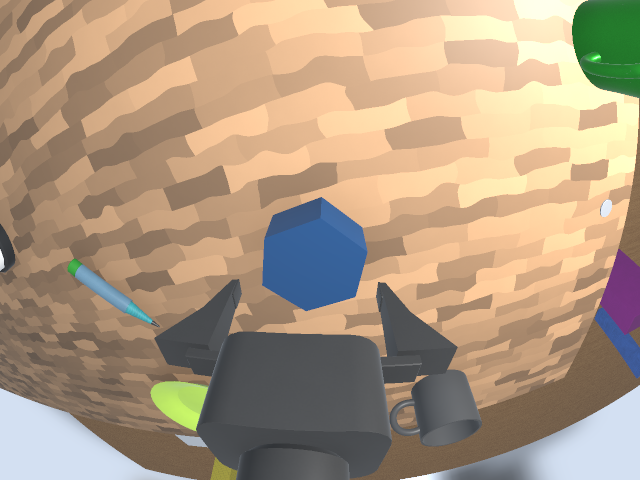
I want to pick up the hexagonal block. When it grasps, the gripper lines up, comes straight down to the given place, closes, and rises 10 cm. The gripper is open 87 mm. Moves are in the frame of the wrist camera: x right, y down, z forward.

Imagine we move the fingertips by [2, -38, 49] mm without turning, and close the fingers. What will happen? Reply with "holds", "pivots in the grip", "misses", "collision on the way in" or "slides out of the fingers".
holds
